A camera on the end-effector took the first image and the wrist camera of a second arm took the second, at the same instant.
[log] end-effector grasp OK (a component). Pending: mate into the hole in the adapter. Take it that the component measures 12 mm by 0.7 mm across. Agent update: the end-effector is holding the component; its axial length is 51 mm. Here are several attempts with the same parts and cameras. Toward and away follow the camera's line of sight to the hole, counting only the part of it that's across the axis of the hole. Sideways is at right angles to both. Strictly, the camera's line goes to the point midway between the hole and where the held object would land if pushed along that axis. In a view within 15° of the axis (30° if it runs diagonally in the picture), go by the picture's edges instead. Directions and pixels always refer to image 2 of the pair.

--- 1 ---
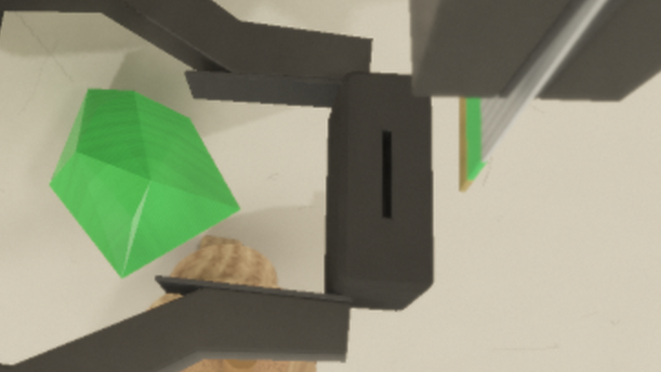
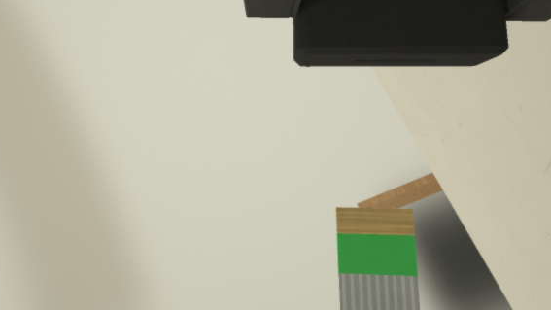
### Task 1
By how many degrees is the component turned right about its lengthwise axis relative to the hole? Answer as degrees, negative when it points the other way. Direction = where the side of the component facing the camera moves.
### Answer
1

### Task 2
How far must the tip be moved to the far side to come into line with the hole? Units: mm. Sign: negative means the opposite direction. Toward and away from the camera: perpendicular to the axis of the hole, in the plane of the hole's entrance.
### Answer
-3

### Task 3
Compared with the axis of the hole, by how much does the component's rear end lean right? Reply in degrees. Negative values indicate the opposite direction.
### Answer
1

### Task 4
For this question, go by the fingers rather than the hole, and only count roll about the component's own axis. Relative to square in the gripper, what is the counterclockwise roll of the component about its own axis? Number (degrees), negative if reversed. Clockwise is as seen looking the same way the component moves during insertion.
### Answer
-3

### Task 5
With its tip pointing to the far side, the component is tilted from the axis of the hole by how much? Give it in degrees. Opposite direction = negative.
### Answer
3

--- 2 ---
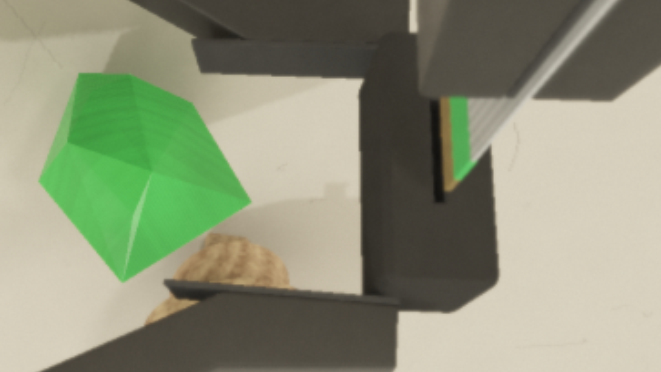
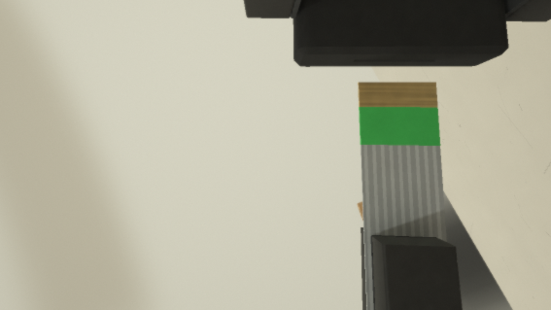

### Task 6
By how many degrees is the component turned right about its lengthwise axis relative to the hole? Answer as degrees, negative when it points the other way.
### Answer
0

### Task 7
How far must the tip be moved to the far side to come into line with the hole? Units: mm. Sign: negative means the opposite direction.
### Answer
0

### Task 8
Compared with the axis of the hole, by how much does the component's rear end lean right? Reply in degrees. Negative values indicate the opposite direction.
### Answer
0

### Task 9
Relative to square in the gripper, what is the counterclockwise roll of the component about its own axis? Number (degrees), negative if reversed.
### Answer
0

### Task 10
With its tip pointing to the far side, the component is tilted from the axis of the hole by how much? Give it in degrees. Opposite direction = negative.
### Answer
0

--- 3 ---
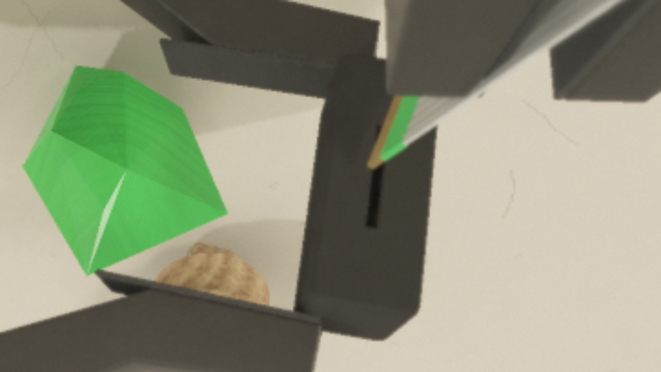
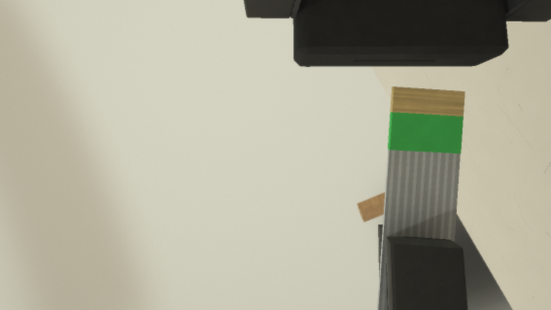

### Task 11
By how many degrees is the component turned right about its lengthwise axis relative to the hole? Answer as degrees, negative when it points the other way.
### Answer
13

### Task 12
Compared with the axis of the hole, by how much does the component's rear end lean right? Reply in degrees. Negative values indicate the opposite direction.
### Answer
-7

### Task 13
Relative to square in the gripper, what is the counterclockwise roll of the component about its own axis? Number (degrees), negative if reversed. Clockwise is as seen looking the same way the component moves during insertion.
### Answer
-21

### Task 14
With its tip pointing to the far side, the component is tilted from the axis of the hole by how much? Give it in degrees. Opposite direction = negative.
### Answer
-9
